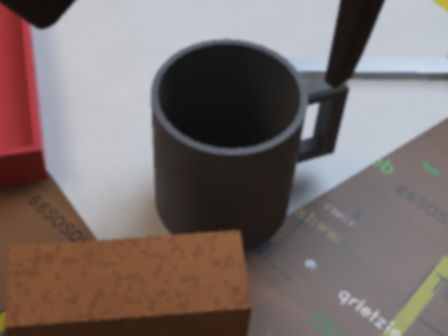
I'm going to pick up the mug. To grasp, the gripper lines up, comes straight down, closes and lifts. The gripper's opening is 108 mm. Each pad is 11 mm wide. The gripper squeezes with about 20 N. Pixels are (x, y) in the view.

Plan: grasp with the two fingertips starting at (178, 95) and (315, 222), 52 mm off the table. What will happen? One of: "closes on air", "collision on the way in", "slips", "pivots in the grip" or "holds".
holds
